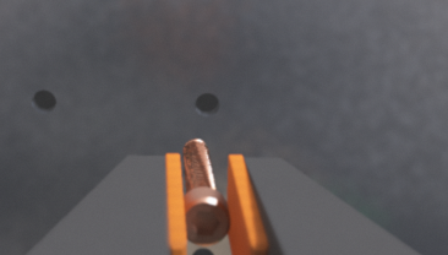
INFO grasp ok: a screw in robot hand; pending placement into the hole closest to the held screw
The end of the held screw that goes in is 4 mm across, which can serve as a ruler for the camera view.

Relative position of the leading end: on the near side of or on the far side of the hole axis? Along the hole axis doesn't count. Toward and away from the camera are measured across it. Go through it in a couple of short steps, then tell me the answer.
Leading end at [195, 151], hole at [207, 105]
Gap along the axis ≈ 25.6 mm
Pushed straight in, it lands at [189, 104]
Its miss has a component of 3.2 px to the near side
Scale that way ≈ 5.37 px/mm
Offset = 3.2 / 5.37 = 0.6 mm
Answer: near side
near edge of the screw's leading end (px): [193, 139]
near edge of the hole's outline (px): [205, 93]
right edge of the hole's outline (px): [219, 102]
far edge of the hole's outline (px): [209, 116]
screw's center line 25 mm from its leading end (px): [204, 218]
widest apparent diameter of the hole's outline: 24 px
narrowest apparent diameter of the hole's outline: 23 px
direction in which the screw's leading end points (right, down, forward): [0.00, -0.15, 0.99]
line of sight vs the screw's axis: 19°
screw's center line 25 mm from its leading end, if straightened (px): [204, 218]
